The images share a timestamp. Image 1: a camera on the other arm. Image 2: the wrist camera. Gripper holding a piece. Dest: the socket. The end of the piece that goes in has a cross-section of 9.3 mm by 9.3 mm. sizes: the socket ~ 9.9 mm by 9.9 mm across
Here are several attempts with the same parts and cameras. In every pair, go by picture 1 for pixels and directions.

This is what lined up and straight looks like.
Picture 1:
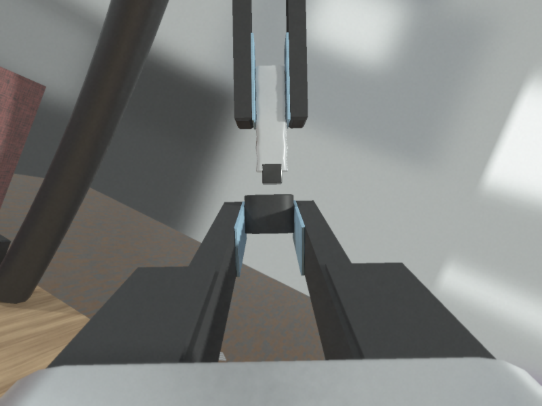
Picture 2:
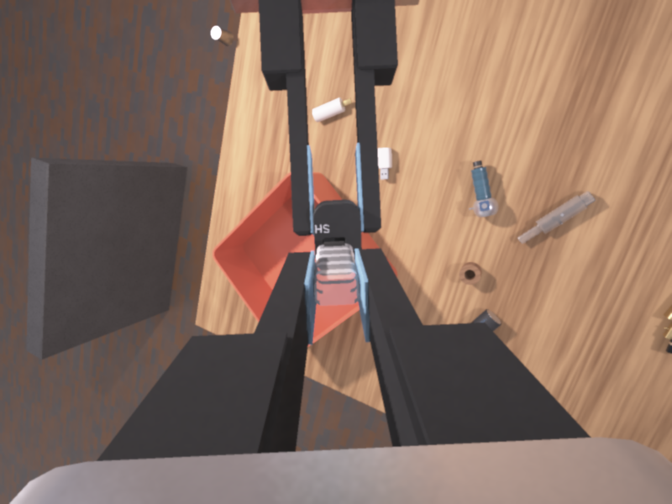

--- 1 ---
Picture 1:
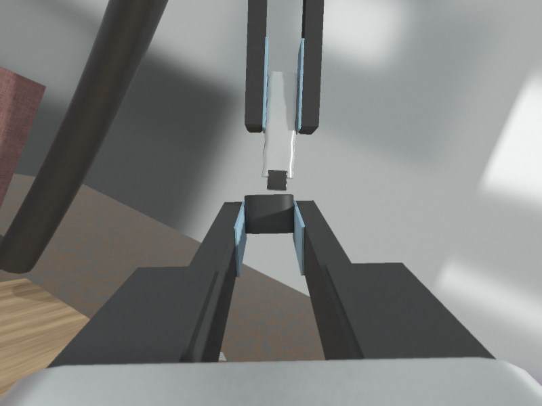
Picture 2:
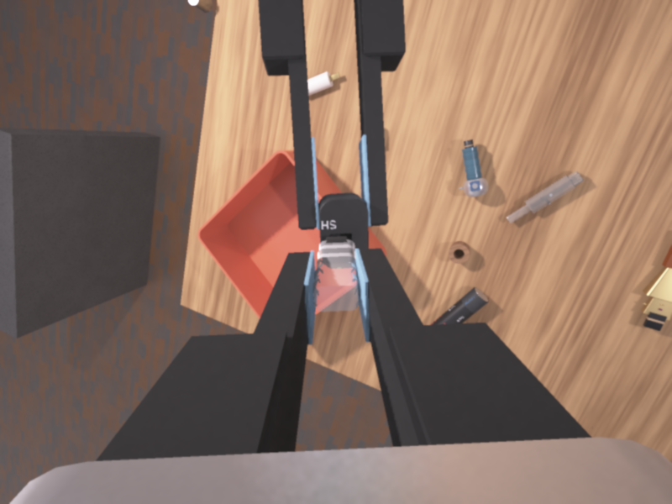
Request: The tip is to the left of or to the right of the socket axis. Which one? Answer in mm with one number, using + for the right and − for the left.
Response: 2.1
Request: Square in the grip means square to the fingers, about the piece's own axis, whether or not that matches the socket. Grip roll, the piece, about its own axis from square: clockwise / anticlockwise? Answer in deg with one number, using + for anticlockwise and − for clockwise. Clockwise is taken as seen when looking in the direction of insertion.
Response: 0
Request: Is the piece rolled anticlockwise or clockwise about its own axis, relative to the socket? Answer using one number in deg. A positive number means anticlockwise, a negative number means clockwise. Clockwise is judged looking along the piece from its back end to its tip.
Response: 0
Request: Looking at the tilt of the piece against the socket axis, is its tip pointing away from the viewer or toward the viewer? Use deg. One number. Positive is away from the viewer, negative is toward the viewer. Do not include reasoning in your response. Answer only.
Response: 0
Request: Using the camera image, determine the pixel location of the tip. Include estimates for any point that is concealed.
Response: (276, 190)
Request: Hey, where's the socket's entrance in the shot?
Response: (272, 196)

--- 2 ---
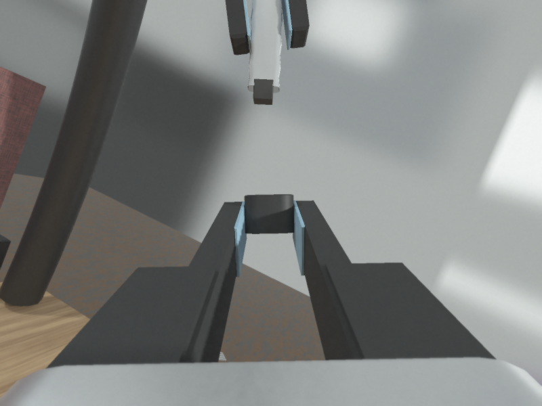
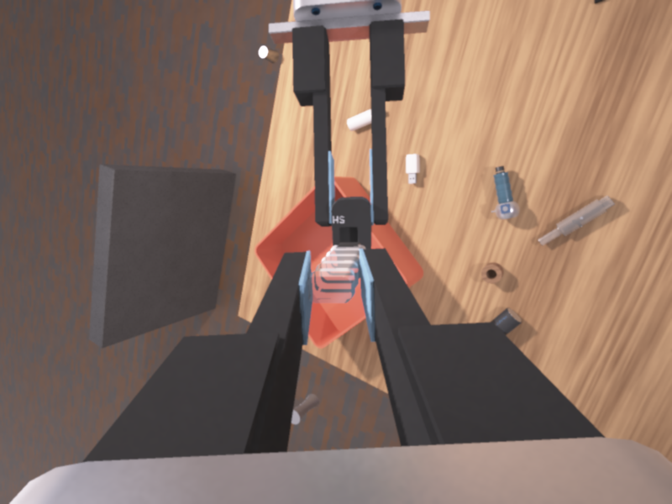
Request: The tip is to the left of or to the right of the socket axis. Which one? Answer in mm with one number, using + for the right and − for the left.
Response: -3.7
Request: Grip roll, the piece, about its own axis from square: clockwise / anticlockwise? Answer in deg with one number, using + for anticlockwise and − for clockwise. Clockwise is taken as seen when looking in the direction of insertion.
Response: 0
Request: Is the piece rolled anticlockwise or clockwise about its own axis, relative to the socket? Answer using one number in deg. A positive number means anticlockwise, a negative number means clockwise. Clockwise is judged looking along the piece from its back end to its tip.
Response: 0
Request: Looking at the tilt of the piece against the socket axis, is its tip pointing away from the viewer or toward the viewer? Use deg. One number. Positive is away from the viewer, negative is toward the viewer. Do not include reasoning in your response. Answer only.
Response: 0
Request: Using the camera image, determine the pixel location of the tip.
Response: (263, 101)
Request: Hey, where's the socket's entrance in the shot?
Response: (272, 196)

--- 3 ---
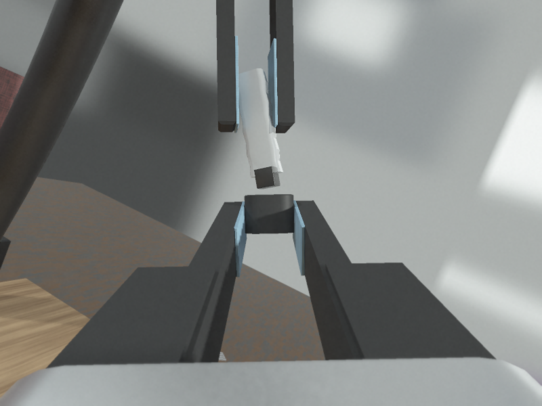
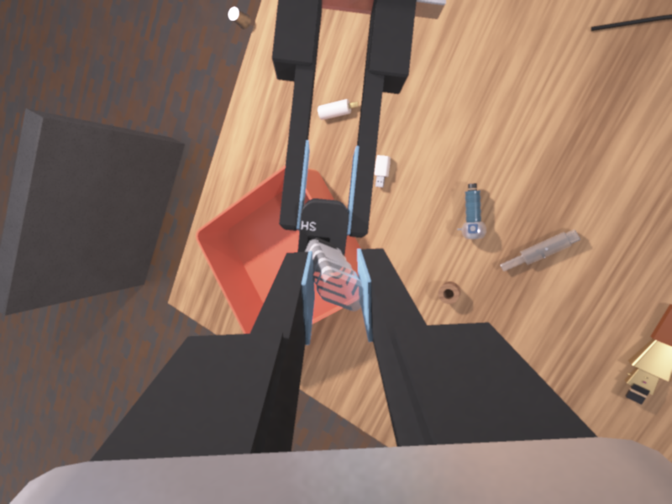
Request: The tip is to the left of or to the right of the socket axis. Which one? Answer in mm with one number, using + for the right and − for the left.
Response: -1.6
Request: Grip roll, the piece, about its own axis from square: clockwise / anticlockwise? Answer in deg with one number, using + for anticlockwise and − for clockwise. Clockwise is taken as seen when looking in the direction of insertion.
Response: -27
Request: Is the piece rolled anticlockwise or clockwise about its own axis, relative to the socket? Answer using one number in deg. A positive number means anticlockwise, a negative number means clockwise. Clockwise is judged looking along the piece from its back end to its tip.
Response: -18
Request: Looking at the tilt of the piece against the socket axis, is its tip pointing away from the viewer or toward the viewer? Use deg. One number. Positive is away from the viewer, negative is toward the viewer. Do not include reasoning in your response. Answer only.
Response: 0
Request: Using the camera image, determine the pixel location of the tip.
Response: (268, 187)
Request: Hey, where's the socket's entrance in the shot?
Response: (272, 196)
